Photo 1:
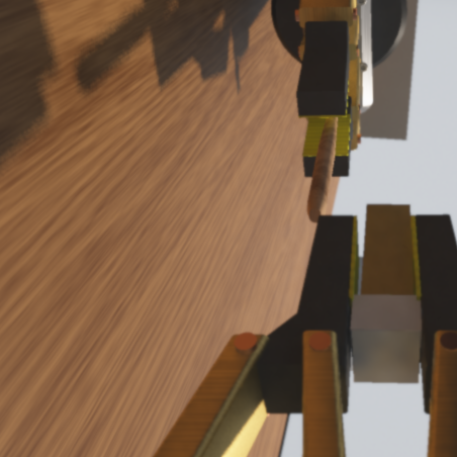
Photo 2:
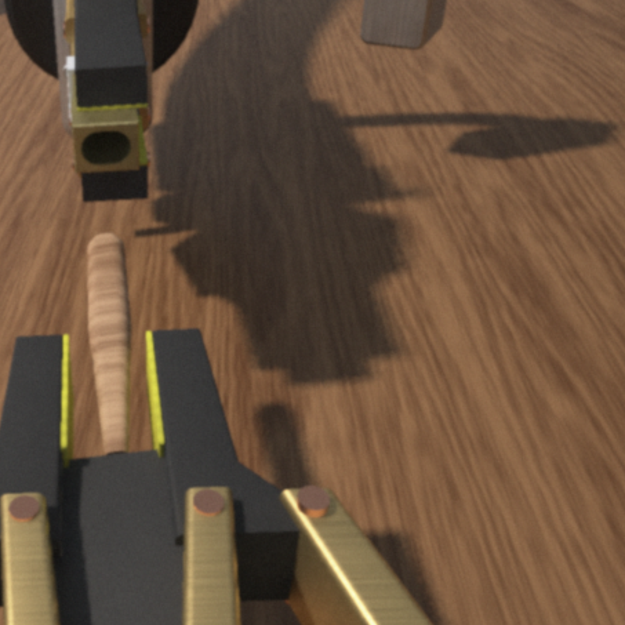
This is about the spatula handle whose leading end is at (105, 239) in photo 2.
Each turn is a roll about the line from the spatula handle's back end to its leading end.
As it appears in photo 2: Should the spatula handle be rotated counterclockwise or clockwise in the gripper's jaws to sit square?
clockwise
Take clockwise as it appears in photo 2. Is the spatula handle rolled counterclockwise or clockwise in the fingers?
counterclockwise
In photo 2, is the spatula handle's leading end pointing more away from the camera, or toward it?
away
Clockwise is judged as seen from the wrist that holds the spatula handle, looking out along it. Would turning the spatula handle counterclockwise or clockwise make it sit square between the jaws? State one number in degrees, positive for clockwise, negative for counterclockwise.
6
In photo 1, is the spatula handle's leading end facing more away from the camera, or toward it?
toward
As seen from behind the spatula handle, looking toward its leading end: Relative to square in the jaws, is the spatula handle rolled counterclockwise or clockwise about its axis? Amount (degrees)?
6 degrees counterclockwise
